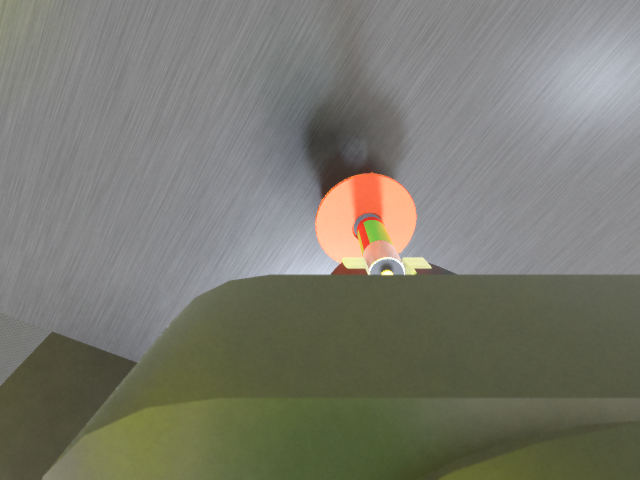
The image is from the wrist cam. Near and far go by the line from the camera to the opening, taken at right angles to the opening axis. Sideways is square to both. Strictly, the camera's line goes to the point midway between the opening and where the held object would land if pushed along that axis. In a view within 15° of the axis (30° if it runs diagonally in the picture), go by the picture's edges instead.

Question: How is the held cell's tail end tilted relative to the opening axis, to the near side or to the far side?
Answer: Near side
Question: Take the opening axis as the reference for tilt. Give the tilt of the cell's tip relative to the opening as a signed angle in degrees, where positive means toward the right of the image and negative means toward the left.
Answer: +2°
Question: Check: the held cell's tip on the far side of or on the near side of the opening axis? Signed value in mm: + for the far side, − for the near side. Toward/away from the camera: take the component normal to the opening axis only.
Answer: 0.8
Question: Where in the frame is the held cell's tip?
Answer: [370, 229]
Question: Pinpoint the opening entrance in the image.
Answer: [368, 227]
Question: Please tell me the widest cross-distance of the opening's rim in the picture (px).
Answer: 29 px
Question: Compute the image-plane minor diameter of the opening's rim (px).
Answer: 25 px
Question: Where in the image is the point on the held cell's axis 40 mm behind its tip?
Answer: [382, 263]
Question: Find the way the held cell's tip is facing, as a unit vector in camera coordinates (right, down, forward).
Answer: [0.02, -0.37, 0.93]
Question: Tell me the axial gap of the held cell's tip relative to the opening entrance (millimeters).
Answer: 1.9 mm
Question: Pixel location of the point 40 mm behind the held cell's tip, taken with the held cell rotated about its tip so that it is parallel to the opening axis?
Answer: [390, 270]
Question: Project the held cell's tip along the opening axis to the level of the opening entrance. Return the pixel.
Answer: [369, 228]
